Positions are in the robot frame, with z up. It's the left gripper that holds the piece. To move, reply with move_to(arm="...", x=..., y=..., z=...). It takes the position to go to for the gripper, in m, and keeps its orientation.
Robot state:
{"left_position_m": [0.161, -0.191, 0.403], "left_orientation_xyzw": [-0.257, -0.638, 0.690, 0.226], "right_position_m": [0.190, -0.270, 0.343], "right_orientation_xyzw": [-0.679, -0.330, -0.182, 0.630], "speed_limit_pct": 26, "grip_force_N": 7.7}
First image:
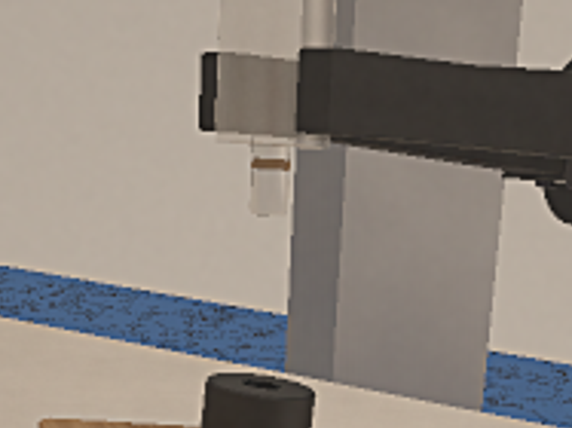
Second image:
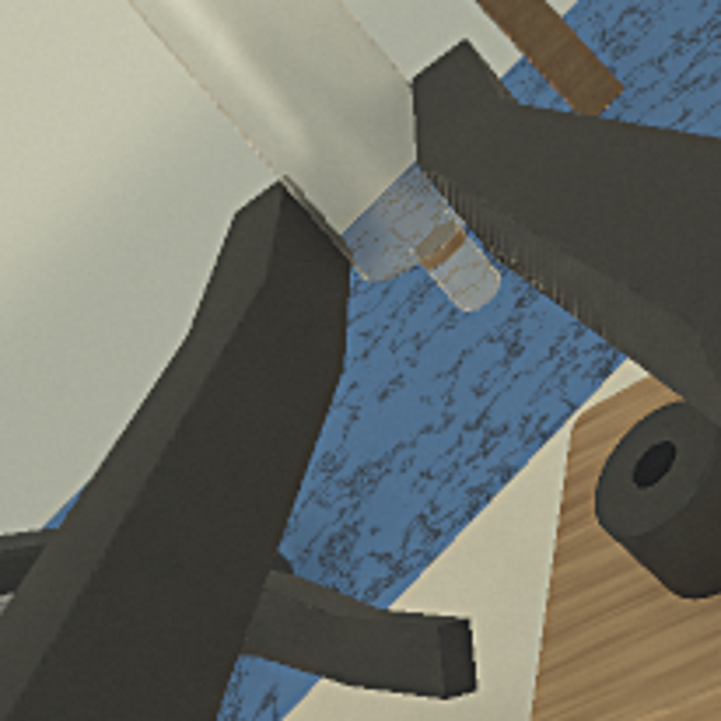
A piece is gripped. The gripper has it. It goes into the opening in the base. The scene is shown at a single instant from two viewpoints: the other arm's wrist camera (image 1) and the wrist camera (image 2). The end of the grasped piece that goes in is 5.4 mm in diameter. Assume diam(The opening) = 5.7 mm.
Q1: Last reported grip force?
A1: 7.7 N
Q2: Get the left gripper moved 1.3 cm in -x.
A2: move_to(arm="left", x=0.148, y=-0.191, z=0.403)
